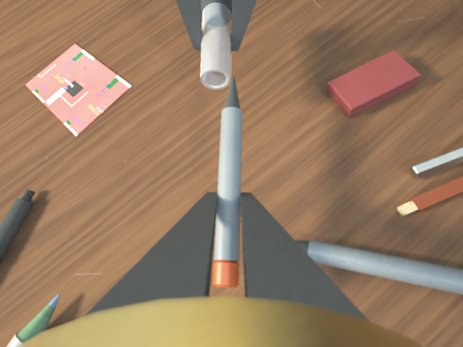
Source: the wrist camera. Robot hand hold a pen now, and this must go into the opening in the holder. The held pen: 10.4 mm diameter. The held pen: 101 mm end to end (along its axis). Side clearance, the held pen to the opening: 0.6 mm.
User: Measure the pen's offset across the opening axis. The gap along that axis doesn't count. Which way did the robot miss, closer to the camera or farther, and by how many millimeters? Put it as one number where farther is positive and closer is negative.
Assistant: -3 mm

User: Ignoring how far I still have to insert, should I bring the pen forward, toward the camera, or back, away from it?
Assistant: I should bring it back.

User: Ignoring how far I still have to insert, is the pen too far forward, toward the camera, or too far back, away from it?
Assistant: It's too far forward.

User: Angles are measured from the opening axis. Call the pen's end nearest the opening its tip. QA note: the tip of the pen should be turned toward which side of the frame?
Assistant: Left

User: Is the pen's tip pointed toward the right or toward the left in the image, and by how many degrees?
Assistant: Toward the right, 2.2°

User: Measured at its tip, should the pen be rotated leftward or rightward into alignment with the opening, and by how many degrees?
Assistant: Leftward, 2.2°

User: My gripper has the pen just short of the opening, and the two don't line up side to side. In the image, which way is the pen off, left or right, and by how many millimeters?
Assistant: Right, 9 mm

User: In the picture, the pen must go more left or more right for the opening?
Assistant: More left

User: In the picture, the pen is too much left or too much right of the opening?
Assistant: Too much right
